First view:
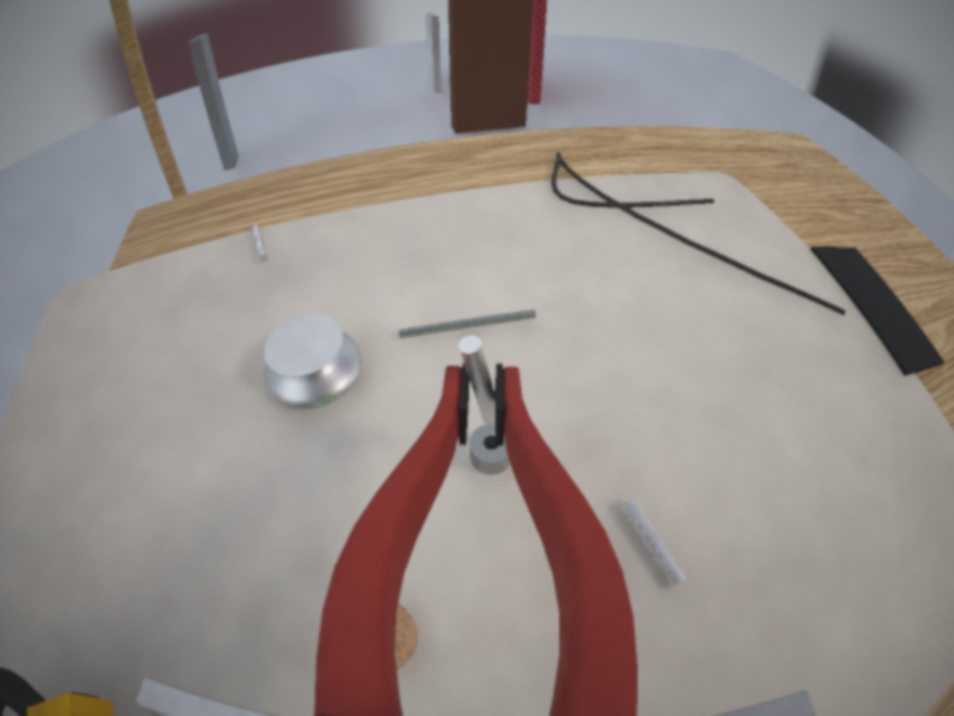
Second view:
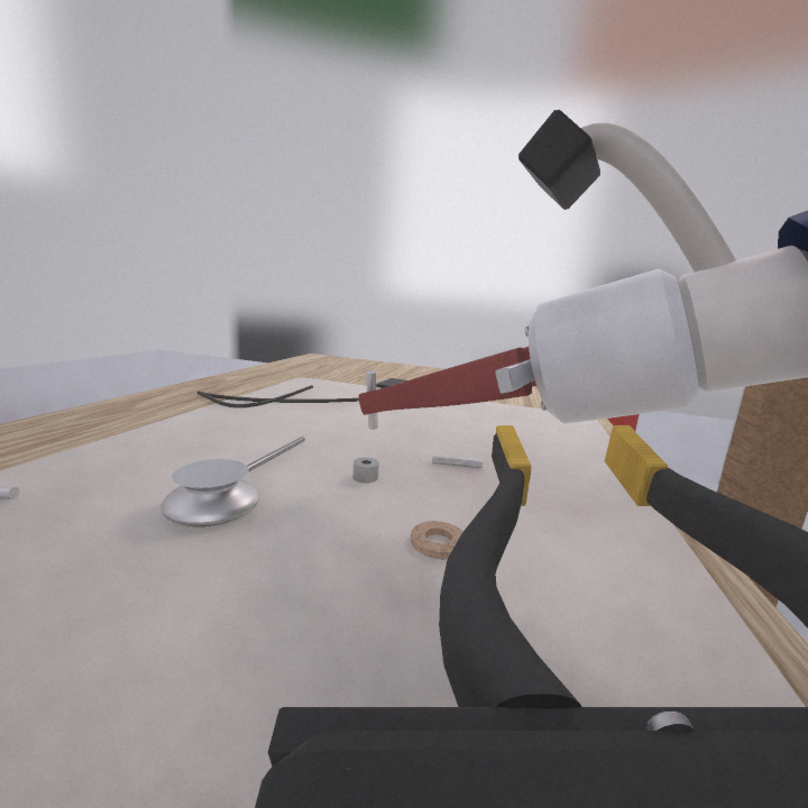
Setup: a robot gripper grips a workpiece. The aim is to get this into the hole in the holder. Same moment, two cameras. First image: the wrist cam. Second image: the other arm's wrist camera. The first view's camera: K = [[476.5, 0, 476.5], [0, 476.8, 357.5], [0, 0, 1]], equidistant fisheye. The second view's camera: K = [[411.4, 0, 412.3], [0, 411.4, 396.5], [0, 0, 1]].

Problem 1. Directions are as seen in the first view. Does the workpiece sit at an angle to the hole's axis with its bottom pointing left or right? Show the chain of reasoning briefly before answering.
Bottom at [491, 416]
30 mm back along its center line: [475, 364]
If it were straight, that would be at [494, 362]
The difference has a component of 18.3 px left
At about 3.32 px/mm, that's 18.3 / 3.32 = 5.5 mm
Its rear end leans asin(5.5 / 30) = 11° that way, so its bottom points right
So: right
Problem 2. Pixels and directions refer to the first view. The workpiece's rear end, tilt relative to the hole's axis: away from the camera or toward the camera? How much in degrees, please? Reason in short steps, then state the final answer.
If it were straight, the workpiece would be seen about 33° from end-on
It's seen about 33° from end-on
Its rear end leans 33 - 33 = 0°
So: 0 deg
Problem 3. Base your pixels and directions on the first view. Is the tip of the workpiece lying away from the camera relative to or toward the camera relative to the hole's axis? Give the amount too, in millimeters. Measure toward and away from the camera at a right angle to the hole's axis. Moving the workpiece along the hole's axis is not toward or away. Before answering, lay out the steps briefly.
The first view: bottom at [491, 416], hole at [491, 442]
The second view: bottom at [373, 427], hole at [366, 462]
Let g be the gap along the axis, d the offset away from the first view's camera, and s the offset to the right in the first view
s ≈ -0.5 mm
In the first view it looks 9.1 mm out along the axis: 0.49 g + 0.87 d = 9.1
In the second view it looks 23.4 mm out along the axis: 0.92 g + 0.23 d + 0.3 s = 23.4
Solving: g = 26.7 mm, d = -4.6 mm
So: 4.6 mm toward
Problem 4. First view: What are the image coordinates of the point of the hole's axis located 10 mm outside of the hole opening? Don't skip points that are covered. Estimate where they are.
[492, 429]
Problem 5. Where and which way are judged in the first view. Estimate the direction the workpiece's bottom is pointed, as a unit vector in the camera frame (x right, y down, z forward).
[0.18, 0.62, 0.76]
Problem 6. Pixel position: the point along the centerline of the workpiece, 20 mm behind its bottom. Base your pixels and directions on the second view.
[372, 400]
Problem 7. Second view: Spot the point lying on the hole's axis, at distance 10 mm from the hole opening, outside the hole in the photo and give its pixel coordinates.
[367, 448]
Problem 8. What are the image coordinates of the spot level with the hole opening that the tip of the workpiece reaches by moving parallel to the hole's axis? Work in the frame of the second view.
[371, 464]
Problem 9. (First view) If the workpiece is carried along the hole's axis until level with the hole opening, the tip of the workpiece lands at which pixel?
[489, 452]
